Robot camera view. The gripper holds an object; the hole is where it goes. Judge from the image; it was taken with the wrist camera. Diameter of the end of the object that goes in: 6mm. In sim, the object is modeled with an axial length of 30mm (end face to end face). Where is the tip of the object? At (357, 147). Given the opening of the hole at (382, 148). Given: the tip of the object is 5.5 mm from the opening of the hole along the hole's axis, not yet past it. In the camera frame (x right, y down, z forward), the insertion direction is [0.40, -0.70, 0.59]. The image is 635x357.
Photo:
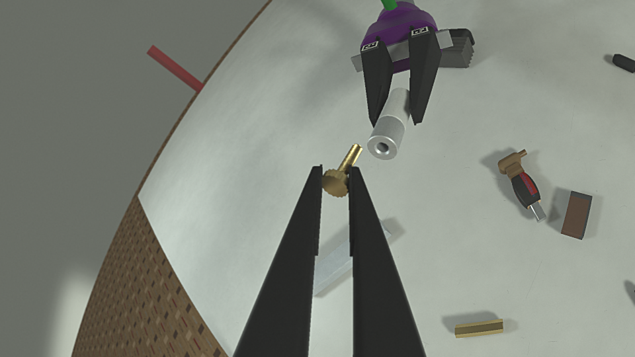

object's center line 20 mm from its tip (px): (342, 172)
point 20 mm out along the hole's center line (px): (371, 174)
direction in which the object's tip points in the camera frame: [0.45, -0.67, 0.59]
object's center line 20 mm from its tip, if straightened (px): (344, 174)
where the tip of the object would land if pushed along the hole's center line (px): (360, 141)
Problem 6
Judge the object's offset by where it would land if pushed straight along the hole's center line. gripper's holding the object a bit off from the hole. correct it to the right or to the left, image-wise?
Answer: to the right
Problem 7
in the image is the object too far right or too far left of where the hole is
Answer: too far left
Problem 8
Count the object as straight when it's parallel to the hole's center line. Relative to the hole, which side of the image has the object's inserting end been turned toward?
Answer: Right
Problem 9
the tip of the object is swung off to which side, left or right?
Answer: right
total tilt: 3°
